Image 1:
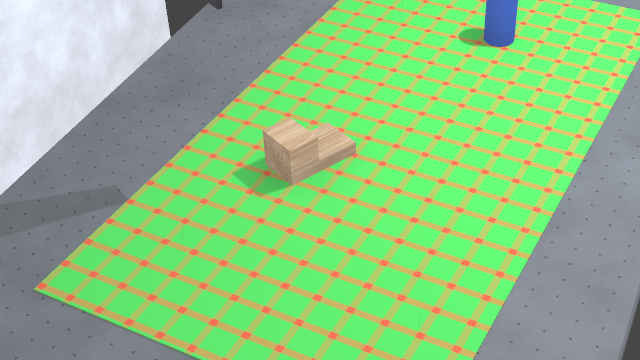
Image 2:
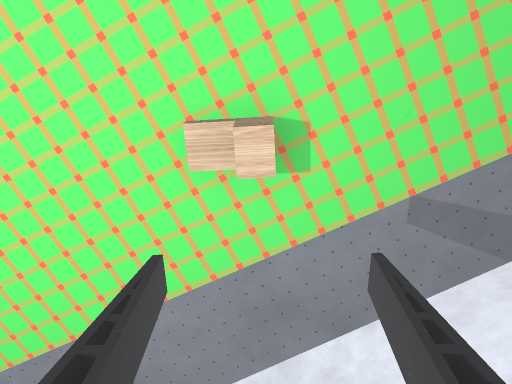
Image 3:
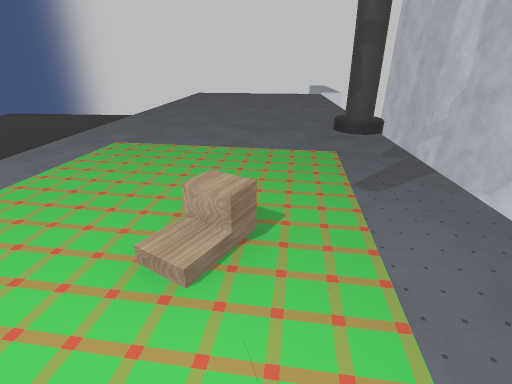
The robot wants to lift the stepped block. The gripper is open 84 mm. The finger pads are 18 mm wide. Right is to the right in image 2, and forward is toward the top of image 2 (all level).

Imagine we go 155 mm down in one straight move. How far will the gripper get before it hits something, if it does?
All the way
